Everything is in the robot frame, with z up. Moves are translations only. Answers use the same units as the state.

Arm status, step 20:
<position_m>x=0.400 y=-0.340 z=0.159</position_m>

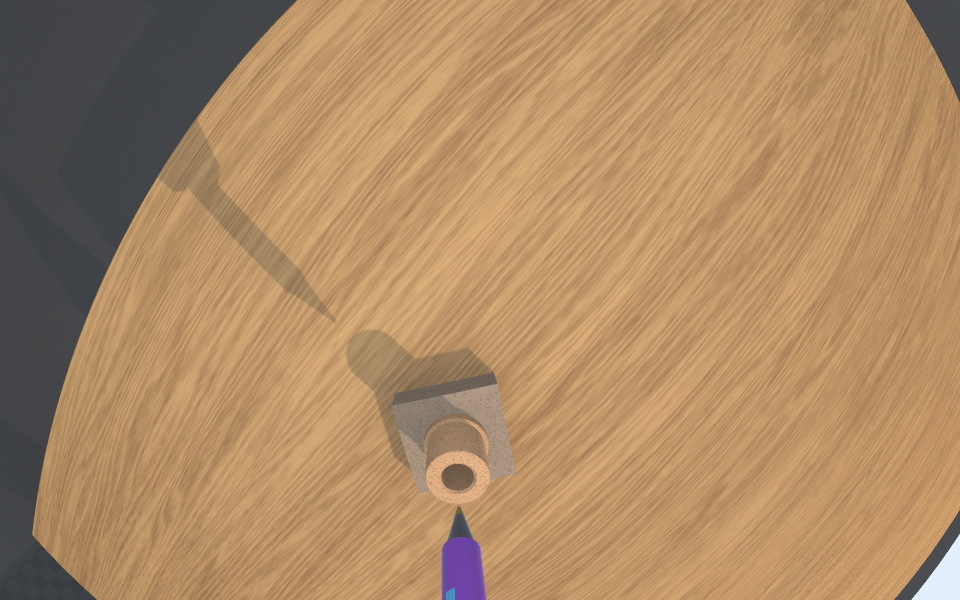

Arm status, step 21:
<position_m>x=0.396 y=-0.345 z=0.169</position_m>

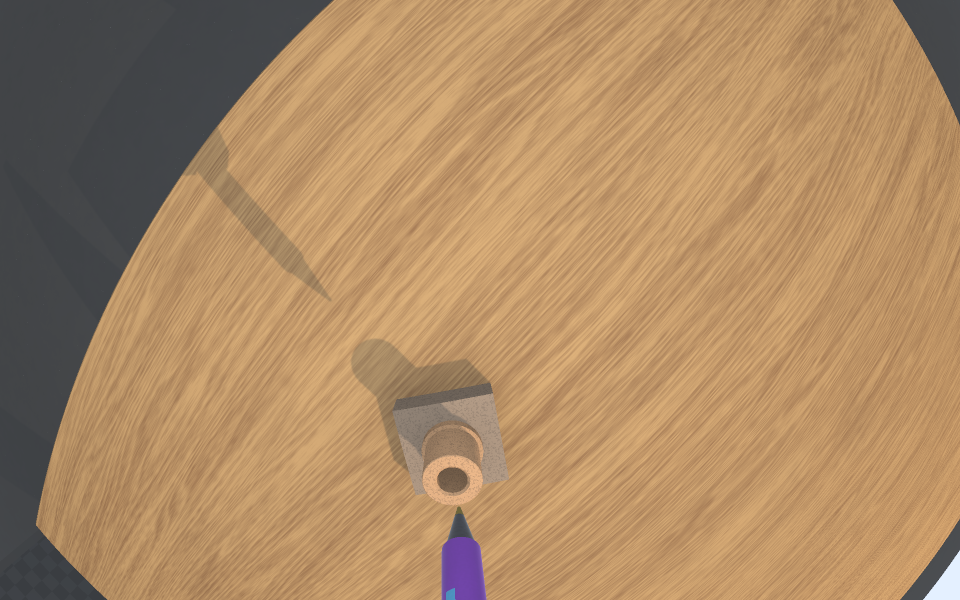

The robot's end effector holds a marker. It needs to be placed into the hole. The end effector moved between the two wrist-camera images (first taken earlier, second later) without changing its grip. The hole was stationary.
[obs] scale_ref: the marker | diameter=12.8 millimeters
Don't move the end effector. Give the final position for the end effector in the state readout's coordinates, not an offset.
x=0.396 y=-0.345 z=0.169
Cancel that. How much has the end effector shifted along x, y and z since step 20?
x=-0.004 y=-0.005 z=0.010
